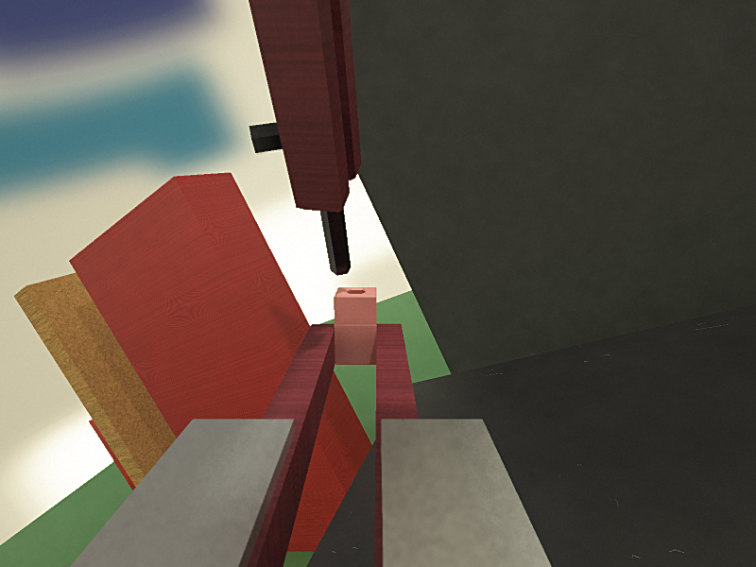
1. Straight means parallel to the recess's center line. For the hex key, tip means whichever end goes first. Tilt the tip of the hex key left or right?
Left
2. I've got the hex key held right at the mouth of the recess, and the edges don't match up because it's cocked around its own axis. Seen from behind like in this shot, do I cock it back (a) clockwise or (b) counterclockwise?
a
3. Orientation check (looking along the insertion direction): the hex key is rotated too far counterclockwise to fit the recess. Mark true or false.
True
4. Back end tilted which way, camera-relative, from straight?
Toward the camera.
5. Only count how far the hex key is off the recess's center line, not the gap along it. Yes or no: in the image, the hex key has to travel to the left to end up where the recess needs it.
No
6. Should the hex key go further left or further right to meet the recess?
right
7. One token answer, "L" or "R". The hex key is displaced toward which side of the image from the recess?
L
